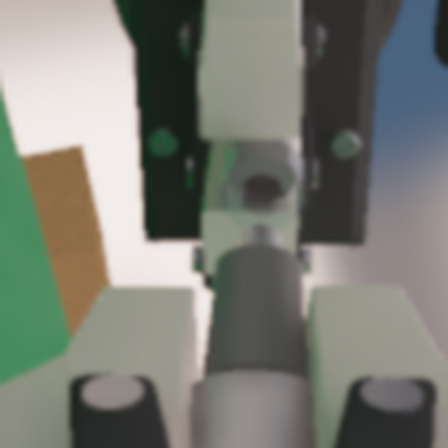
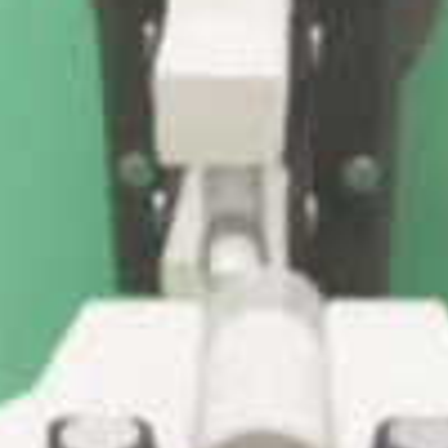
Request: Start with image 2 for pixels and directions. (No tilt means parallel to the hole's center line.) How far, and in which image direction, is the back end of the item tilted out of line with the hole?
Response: 2° to the left
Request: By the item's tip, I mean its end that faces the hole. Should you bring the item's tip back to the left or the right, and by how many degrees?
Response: The left, 2°
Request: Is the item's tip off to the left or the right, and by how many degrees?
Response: The right, 2°
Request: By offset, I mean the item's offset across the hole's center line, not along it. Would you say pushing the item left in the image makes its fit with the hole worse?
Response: Yes
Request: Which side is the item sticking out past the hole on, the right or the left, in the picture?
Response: left
